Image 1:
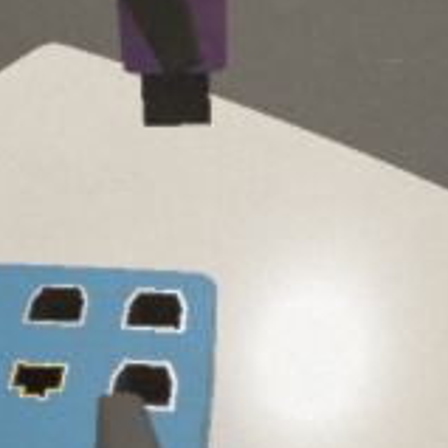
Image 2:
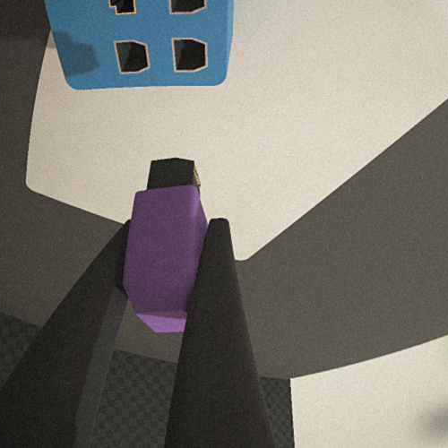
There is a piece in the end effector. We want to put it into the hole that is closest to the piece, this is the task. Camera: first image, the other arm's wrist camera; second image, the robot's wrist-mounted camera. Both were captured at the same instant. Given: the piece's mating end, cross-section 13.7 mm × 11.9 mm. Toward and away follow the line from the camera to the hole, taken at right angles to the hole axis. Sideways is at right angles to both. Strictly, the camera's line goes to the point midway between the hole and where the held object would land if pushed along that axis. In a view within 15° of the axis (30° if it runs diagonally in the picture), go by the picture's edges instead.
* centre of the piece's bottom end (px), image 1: (176, 112)
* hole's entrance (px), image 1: (155, 309)
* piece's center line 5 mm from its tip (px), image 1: (176, 91)
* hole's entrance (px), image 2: (190, 55)
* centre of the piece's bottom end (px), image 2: (177, 174)
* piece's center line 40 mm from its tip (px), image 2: (169, 307)
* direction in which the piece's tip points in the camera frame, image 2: [-0.13, -0.79, 0.60]
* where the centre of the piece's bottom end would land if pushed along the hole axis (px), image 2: (201, 69)
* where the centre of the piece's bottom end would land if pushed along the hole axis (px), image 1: (183, 299)
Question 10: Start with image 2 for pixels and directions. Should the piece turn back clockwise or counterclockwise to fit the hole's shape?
clockwise
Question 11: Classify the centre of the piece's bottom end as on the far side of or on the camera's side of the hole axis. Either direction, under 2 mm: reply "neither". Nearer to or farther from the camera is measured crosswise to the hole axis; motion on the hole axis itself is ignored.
far side
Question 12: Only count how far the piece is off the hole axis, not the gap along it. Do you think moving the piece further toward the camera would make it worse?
No
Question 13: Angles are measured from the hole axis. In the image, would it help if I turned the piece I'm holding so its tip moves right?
Yes
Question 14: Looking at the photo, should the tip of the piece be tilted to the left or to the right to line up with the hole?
To the right.
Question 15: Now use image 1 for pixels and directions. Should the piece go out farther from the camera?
No
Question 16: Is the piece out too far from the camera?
Yes
